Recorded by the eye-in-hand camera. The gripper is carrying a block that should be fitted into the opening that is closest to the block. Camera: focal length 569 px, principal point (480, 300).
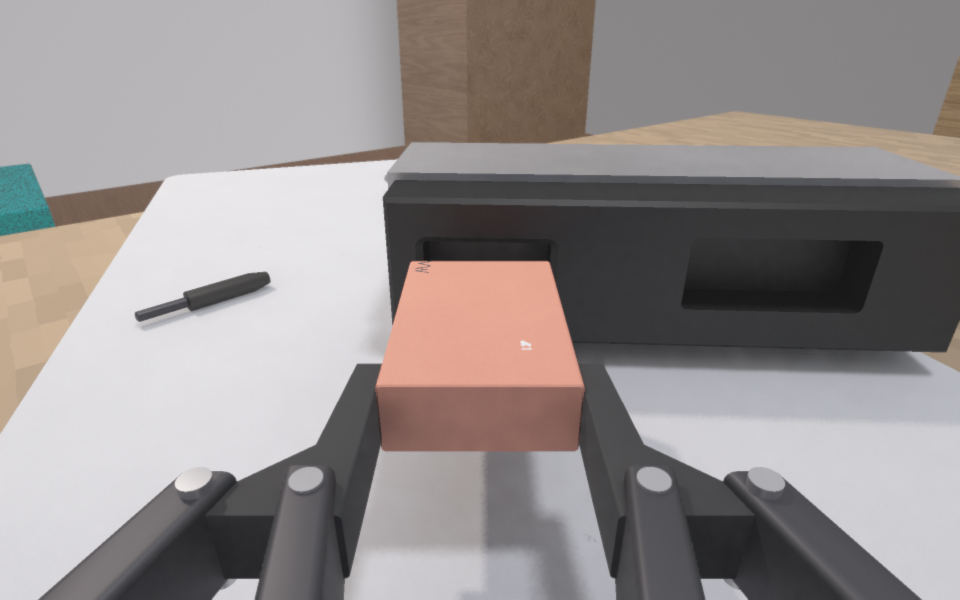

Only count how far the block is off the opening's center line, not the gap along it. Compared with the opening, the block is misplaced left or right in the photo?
Left
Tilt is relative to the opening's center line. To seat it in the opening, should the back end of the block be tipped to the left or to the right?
left
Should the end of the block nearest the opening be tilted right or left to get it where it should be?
right
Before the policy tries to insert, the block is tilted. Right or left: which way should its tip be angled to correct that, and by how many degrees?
Right, 3 degrees
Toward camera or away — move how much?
2.5 mm away from the camera.
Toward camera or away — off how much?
2.5 mm toward the camera.
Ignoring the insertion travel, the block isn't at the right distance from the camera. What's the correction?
Move it farther from the camera.
